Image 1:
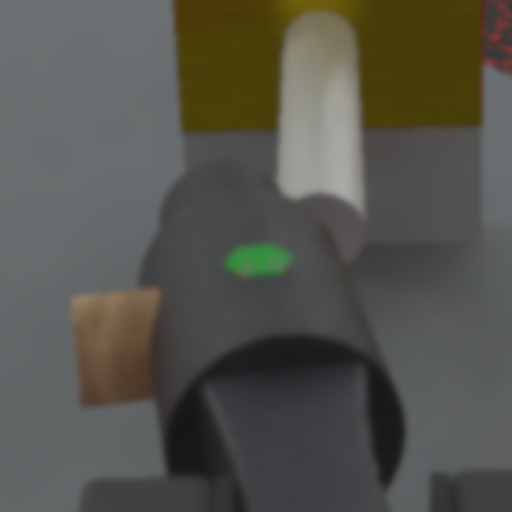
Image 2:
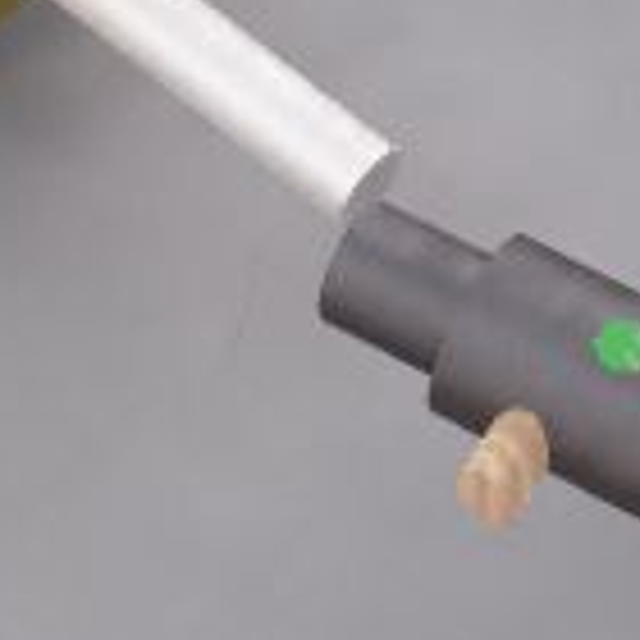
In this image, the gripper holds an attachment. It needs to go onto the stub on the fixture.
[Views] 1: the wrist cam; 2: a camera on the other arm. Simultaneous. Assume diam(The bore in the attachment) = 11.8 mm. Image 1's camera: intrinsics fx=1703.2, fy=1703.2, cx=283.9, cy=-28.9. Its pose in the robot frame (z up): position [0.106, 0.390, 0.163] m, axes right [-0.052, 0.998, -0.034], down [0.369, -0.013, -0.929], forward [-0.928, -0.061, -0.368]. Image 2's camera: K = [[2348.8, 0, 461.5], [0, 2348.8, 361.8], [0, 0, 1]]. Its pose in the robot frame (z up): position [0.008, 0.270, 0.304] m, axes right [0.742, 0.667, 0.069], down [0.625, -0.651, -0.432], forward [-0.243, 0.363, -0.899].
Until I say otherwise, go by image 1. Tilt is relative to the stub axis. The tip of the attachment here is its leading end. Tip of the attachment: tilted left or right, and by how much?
Left by 10°
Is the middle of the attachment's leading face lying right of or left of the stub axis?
left
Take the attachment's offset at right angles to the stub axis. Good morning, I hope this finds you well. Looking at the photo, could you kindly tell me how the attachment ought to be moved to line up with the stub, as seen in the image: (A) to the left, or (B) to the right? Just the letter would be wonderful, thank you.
B
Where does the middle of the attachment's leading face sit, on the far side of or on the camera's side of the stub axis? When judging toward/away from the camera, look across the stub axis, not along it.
camera's side
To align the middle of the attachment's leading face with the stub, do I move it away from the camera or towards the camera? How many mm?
away, 5.4 mm
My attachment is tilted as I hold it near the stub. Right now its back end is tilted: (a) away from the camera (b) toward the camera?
b
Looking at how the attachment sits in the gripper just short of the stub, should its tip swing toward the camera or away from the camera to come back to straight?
Its tip should swing 5° toward the camera.
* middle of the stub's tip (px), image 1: x=320, y=232
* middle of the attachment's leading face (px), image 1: x=223, y=218
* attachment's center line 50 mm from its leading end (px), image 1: x=285, y=439
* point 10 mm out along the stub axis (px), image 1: x=320, y=273
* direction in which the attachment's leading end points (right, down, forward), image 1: [-0.15, -0.28, 0.95]
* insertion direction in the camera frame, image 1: [0.02, -0.37, 0.93]
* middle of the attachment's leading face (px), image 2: x=352, y=260
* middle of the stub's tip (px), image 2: x=371, y=188
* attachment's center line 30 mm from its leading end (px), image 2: x=575, y=373
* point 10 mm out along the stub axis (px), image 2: x=432, y=236
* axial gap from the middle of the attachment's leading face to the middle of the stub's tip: 7.1 mm
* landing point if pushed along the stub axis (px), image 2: x=307, y=225
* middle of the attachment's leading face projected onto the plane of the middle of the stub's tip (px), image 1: x=226, y=190
